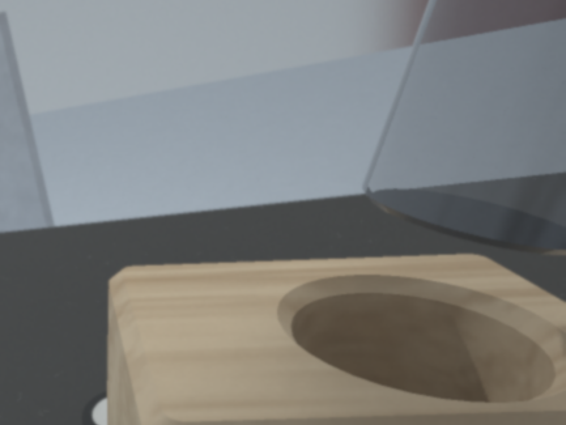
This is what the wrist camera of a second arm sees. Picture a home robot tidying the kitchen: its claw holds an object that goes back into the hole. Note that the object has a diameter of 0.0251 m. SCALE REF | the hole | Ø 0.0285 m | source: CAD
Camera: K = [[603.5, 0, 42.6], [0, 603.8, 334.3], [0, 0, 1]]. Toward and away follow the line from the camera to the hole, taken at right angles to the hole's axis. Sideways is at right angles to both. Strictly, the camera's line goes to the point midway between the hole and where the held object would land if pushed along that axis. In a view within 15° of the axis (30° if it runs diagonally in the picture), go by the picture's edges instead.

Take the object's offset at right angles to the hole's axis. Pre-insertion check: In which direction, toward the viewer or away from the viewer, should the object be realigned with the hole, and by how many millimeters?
Toward the viewer, 5.3 mm
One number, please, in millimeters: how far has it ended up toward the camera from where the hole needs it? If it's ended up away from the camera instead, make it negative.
-5.3 mm
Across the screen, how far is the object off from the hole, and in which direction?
2.3 mm to the right
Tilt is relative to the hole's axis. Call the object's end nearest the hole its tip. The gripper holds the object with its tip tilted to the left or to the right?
The tip is tilted to the left.
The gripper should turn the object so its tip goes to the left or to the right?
So the tip goes to the right.
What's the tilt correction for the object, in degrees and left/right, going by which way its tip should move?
7° right
